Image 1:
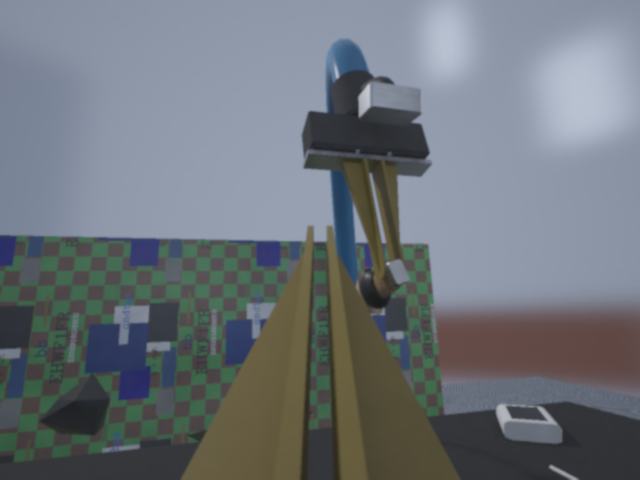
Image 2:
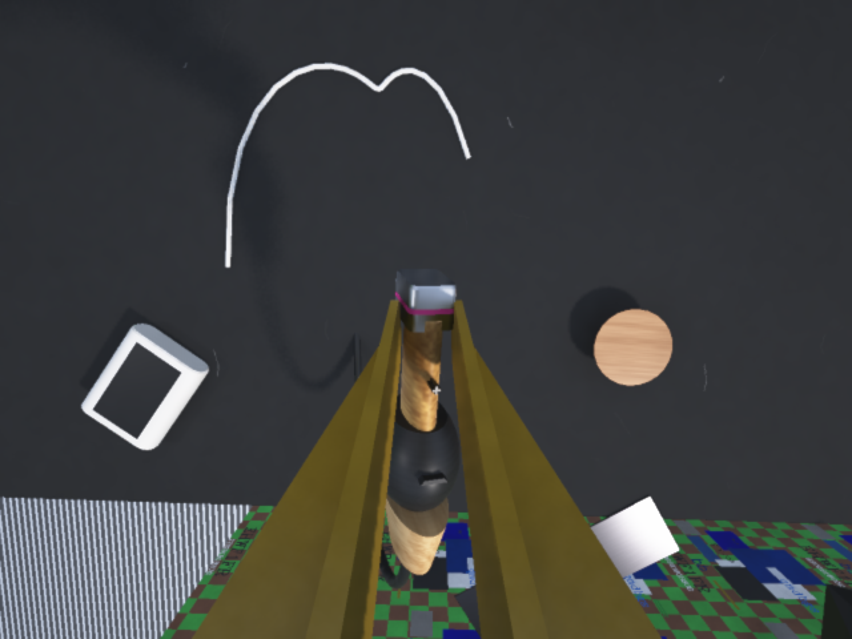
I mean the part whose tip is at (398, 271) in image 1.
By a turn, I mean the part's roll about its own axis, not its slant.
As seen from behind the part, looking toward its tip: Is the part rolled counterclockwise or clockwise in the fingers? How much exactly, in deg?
Clockwise, 16°

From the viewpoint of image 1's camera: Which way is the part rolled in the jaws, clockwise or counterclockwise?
Counterclockwise
